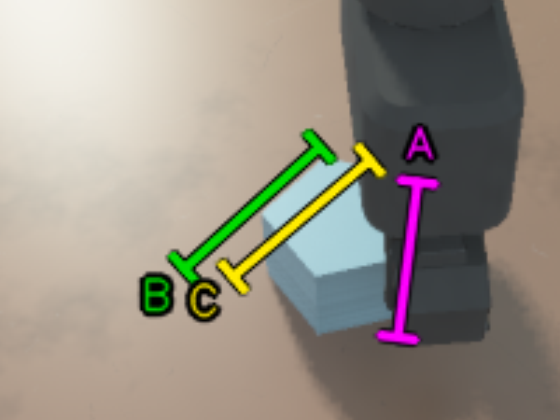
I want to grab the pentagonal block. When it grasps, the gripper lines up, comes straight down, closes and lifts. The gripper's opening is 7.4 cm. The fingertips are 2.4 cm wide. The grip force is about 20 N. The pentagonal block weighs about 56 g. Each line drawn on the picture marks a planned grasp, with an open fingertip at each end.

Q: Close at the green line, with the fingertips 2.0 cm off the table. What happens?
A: A finger catches its edge, and pushes it aside.
